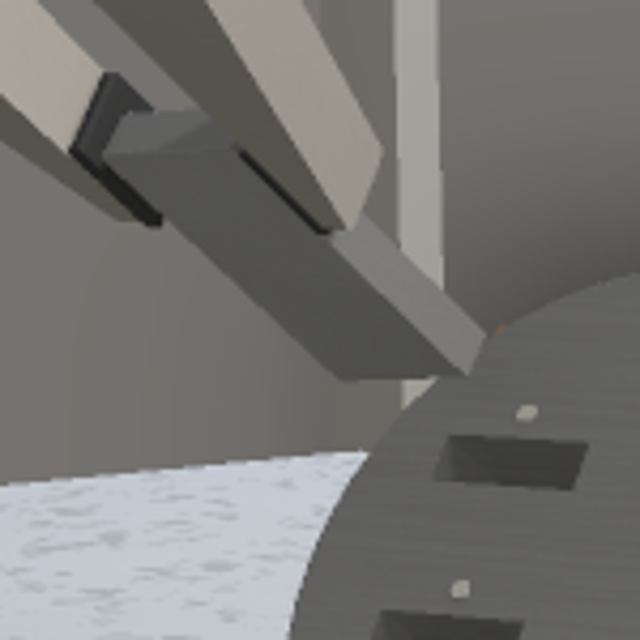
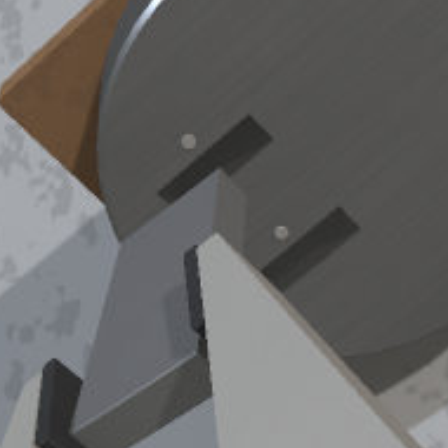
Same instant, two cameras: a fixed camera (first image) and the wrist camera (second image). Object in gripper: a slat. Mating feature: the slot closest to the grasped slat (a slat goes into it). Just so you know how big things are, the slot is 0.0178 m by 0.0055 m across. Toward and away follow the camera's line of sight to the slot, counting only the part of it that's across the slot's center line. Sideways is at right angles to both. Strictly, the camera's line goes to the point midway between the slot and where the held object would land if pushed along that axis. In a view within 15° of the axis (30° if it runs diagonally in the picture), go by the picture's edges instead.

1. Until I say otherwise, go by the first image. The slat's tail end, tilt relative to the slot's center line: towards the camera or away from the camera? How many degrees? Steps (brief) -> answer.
Tip at [413, 359]
30 mm back along its center line: [233, 185]
If it were straight, that would be at [255, 201]
The difference has a component of 29.3 px away from the camera
At about 6.98 px/mm, that's 29.3 / 6.98 = 4.2 mm
Its tail end leans asin(4.2 / 30) = 8° that way, so its tip points towards the camera
=> 8° away
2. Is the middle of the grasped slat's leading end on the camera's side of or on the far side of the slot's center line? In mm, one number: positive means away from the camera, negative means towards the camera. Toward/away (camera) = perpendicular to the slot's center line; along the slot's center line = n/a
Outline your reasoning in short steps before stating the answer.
The first image: tip at [413, 359], slot at [509, 461]
The second image: tip at [182, 218], slot at [214, 166]
Let g be the gap along the axis, d the offset away from the first image's camera, and s the offset downward in the first image
s ≈ -0.5 mm
In the first image it looks 14.2 mm out along the axis: 0.69 g + 0.73 d = 14.2
In the second image it looks -5.4 mm across the axis (right is positive): -1.0 d - 0.01 s = -5.4
Solving: g = 14.9 mm, d = 5.4 mm
=> 5.4
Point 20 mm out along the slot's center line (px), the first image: [411, 364]
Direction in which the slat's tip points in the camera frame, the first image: [0.50, 0.58, 0.65]
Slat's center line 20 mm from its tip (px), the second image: [167, 304]
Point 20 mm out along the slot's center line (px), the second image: [227, 232]
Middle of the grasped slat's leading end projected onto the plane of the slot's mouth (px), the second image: [177, 170]
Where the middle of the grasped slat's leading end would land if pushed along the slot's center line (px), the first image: [486, 431]
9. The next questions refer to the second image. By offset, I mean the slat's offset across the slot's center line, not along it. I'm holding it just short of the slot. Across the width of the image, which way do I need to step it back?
To the right.
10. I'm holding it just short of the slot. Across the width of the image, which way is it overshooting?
To the left.
